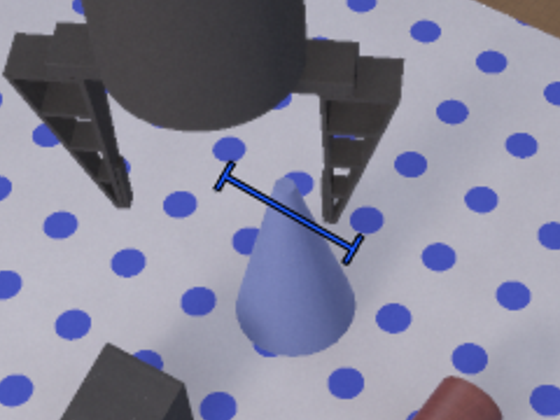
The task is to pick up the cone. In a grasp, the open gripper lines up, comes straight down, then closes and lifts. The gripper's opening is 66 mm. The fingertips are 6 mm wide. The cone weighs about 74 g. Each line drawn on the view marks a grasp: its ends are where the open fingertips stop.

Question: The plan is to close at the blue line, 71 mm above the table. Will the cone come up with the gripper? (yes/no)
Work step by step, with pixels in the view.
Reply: Open fingertips: (224, 176) and (353, 249)
Way in: clear.
The fingers overlap it by 17 mm from their tips.
Width at the pads: 16 mm
Once gripped, the pads press on it about 15° from head-on.
Weight: about 74 g
Center of mass: (292, 273), 0 mm horizontally from the middle of where it's gripped
The pads can hold that.
Answer: yes
